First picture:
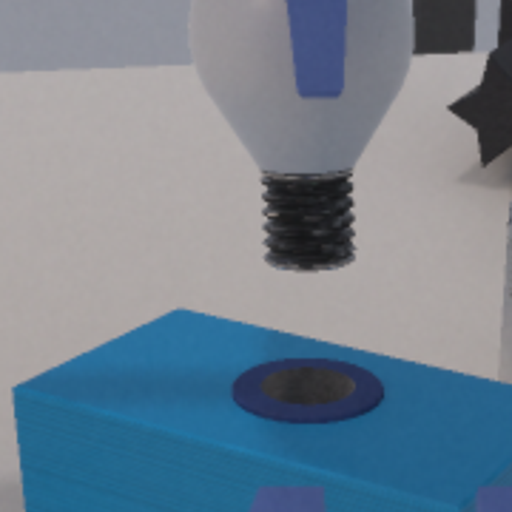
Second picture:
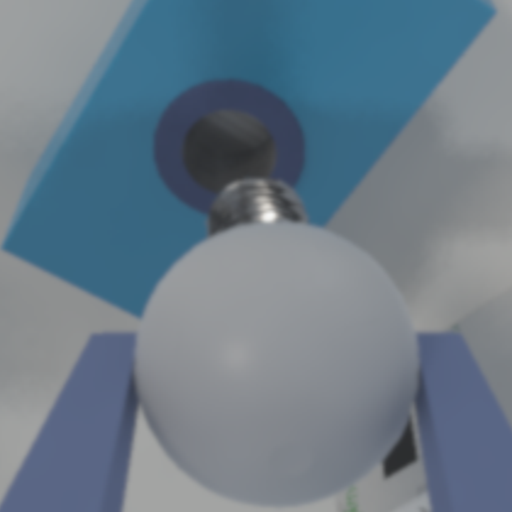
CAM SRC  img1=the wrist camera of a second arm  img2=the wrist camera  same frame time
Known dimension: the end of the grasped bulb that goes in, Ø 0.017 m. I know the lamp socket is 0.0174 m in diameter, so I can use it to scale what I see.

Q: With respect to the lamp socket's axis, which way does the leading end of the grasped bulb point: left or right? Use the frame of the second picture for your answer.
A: Left

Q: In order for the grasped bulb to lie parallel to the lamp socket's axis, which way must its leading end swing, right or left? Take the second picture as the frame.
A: Right

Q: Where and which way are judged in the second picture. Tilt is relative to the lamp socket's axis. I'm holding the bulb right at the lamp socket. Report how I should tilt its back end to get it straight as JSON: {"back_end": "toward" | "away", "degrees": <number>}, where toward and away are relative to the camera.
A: {"back_end": "away", "degrees": 2}

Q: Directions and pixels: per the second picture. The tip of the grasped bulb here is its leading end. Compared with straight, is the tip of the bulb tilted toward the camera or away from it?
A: The tip is tilted 2° away from the camera.

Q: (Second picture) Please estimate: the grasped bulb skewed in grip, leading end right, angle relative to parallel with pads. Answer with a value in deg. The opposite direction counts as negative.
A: -5

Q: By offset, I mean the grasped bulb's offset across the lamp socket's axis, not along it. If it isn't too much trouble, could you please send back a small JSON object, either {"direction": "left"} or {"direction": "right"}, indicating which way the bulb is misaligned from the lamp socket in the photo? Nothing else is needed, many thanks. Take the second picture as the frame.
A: {"direction": "right"}
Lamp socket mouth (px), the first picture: (308, 385)
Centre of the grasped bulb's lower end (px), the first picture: (310, 261)
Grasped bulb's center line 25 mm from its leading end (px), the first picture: (305, 118)
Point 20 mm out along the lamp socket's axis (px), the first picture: (307, 281)
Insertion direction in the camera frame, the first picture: [-0.04, 0.89, 0.45]
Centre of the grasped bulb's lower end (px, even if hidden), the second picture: (257, 220)
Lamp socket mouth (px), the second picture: (229, 154)
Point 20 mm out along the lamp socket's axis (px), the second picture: (224, 210)
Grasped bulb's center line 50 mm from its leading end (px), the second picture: (284, 417)
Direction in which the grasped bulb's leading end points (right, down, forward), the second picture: [-0.10, -0.57, 0.81]
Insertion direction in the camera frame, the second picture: [-0.01, -0.60, 0.80]
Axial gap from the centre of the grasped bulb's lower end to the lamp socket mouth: 22.0 mm
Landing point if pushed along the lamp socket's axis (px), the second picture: (258, 157)
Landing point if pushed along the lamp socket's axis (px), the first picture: (310, 374)
